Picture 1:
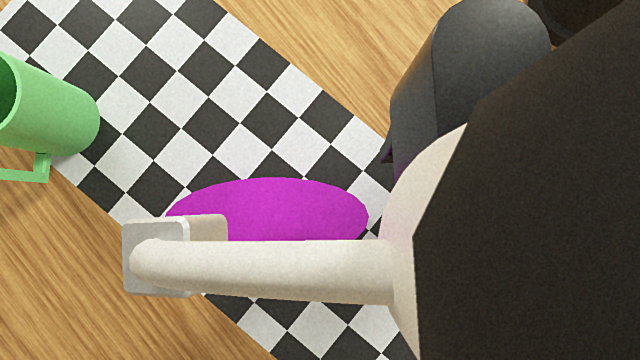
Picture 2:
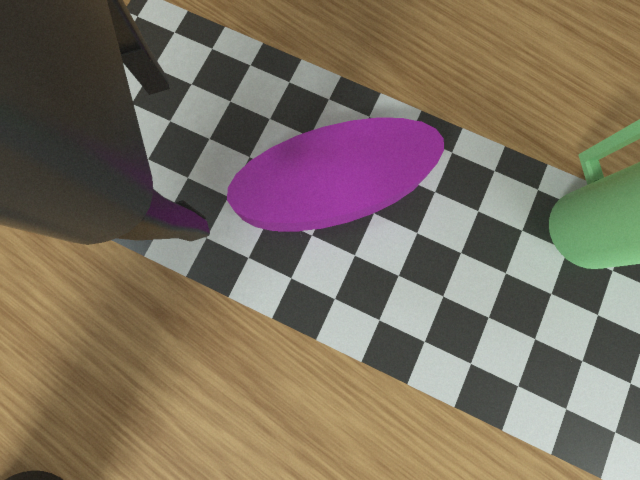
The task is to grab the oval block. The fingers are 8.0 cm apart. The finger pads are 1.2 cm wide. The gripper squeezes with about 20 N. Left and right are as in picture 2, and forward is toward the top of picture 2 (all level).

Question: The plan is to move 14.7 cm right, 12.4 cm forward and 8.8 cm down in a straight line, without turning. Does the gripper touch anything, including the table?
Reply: No
